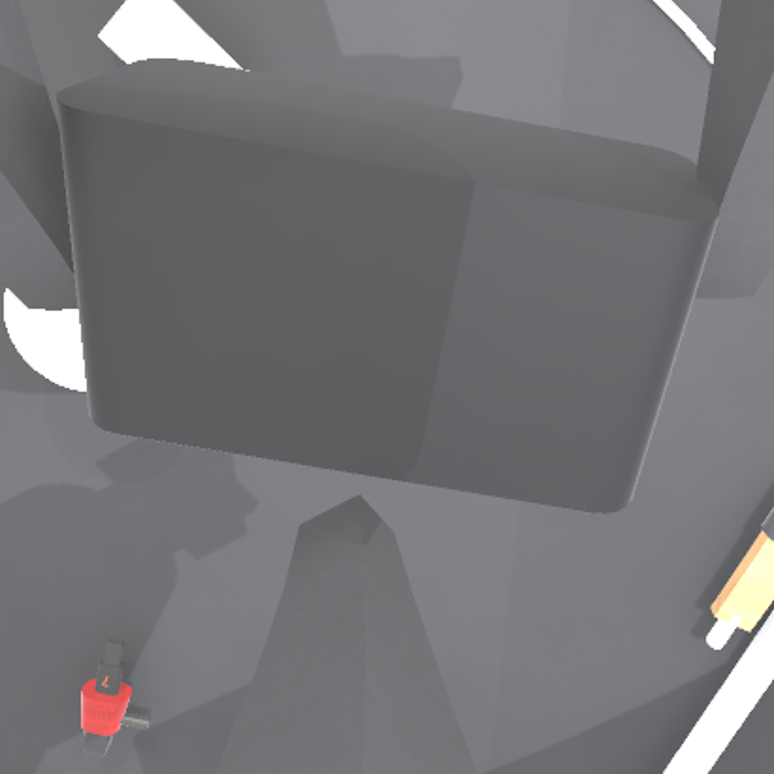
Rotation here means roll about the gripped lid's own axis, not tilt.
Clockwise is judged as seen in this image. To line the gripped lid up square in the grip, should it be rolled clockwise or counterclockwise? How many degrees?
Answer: 6 degrees counterclockwise
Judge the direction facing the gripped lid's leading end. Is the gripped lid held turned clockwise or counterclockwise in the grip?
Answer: counterclockwise
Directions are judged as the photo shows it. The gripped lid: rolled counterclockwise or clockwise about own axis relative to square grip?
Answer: clockwise
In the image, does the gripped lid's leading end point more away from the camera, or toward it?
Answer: away
